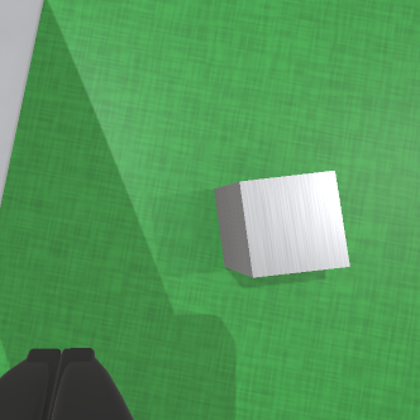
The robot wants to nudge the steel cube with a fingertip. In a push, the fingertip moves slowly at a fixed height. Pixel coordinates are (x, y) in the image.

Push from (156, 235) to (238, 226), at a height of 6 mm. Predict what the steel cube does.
It slides along with almost no turn.

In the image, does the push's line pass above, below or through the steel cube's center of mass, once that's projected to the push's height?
Through it
